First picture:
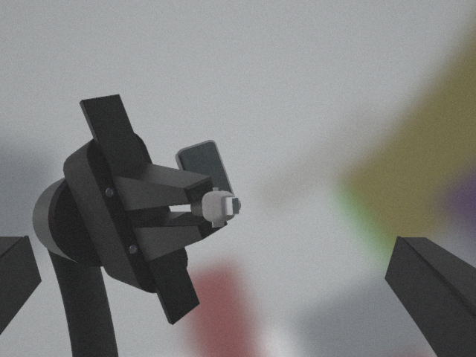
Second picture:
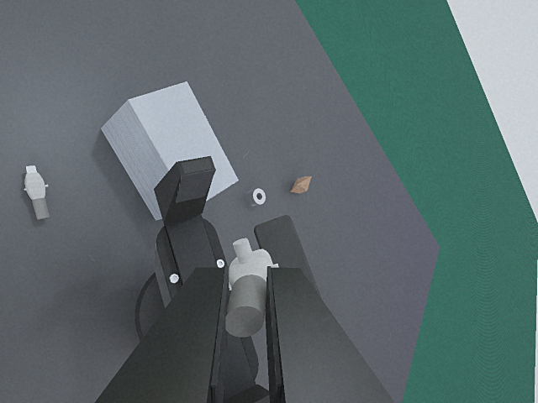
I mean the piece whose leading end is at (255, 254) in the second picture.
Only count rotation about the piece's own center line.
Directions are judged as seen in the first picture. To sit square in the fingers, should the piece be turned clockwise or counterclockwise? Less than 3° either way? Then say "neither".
Counterclockwise
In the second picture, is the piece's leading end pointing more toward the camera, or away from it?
Away
